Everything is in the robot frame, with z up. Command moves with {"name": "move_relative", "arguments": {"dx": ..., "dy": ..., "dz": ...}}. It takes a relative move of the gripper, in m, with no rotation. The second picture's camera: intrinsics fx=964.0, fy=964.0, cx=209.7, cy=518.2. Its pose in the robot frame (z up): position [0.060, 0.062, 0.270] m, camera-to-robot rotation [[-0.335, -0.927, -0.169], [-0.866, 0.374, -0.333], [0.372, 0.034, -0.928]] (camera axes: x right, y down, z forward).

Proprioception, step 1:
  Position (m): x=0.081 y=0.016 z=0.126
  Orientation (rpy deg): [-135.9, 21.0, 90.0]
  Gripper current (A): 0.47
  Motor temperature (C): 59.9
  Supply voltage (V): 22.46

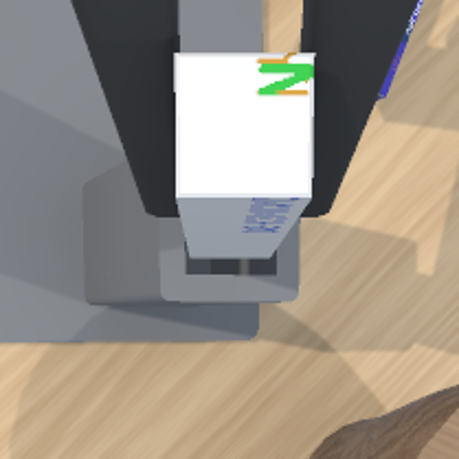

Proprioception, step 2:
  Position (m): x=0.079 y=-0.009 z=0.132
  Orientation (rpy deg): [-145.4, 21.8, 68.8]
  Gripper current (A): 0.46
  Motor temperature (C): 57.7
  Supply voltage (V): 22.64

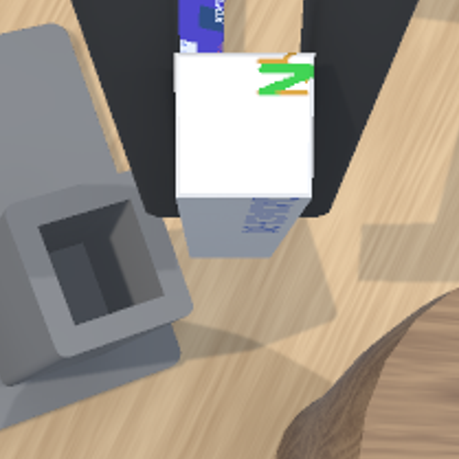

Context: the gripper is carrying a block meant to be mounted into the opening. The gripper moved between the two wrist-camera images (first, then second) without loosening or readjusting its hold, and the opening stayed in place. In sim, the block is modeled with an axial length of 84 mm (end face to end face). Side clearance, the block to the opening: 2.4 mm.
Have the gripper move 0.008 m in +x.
{"name": "move_relative", "arguments": {"dx": 0.008, "dy": 0.000, "dz": 0.000}}
